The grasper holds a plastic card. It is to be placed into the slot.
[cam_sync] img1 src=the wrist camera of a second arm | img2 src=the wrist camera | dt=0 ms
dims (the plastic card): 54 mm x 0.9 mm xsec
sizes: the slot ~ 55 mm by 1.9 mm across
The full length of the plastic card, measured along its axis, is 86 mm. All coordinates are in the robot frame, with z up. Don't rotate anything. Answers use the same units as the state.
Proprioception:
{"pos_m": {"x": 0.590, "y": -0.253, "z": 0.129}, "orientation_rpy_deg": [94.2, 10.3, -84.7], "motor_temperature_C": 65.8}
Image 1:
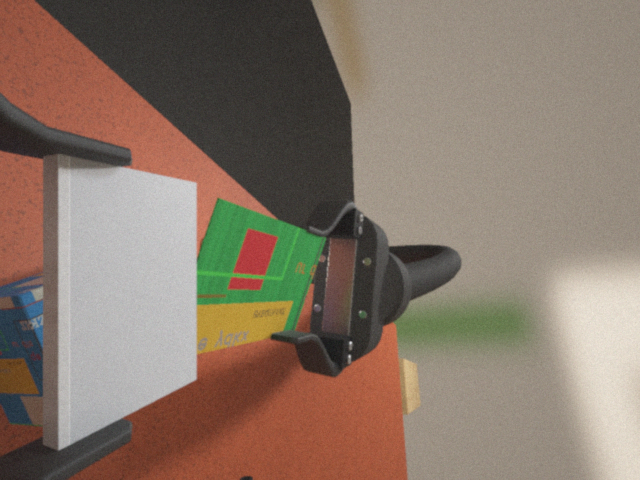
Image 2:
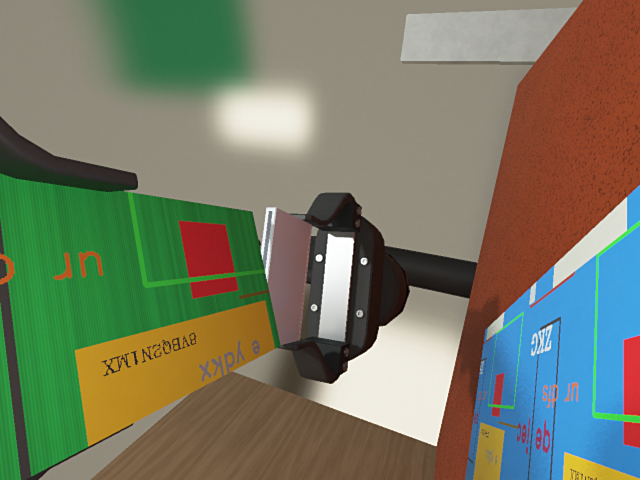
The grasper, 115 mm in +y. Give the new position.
{"x": 0.590, "y": -0.138, "z": 0.129}

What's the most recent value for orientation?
[94.2, 10.3, -84.7]
